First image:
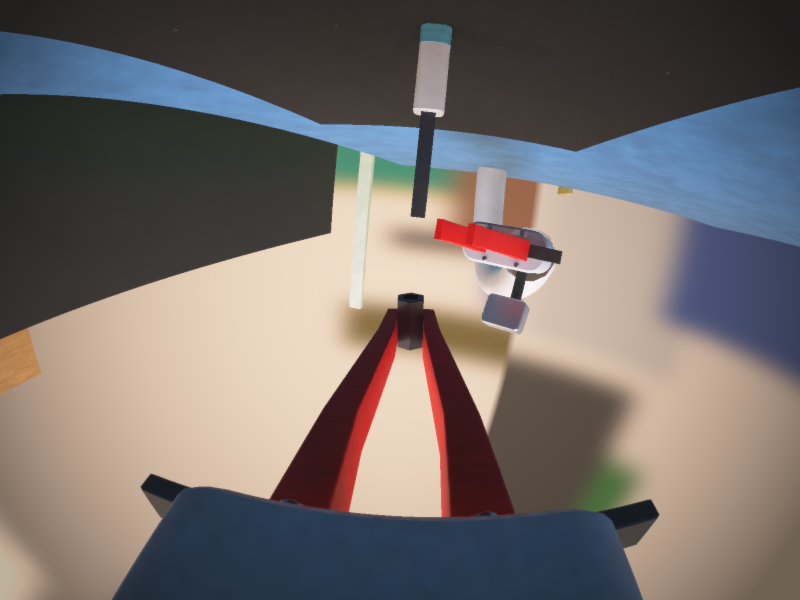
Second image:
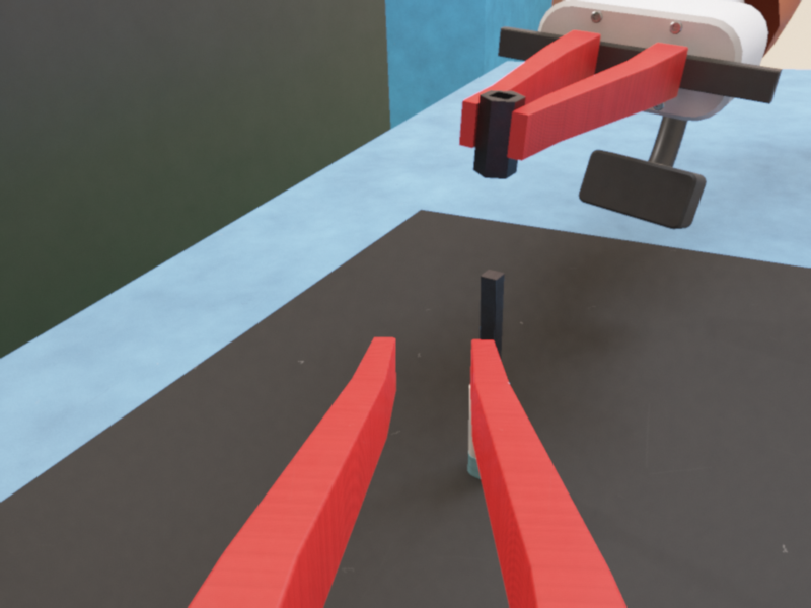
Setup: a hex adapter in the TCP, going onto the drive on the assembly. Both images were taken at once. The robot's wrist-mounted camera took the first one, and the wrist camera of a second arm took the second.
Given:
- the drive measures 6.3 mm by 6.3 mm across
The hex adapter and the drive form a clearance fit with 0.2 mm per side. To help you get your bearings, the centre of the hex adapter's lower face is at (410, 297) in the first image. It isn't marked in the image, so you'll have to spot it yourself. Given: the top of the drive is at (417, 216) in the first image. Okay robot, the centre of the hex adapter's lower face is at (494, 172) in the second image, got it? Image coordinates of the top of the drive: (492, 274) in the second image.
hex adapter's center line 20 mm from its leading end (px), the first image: (410, 335)
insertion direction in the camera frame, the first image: [0.10, -0.95, -0.30]
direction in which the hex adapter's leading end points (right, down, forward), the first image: [0.00, -0.95, -0.32]
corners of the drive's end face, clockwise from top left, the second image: (480, 275), (488, 269), (504, 273), (496, 279)
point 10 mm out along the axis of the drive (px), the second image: (493, 248)
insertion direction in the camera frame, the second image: [0.03, 0.89, 0.46]
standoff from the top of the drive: 38 mm
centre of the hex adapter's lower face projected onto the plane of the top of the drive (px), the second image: (491, 277)
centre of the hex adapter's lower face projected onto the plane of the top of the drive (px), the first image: (419, 216)
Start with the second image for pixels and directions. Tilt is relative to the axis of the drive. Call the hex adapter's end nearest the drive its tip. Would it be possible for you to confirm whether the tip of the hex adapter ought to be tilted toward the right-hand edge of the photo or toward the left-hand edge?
It ought to be tilted toward the right-hand edge.
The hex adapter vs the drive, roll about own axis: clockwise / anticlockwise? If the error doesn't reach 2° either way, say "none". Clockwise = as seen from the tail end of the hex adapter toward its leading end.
none
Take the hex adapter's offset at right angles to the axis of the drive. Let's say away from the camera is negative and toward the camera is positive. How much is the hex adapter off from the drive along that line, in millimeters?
+2 mm
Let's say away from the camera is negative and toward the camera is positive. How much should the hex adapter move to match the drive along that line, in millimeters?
-2 mm
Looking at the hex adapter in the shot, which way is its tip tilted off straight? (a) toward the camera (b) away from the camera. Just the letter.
b
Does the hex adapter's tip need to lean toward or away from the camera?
It needs to lean toward the camera.
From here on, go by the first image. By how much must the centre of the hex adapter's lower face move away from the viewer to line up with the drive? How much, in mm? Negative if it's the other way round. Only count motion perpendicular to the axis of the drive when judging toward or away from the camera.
-2
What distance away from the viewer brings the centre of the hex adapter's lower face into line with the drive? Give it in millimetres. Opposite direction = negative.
-2
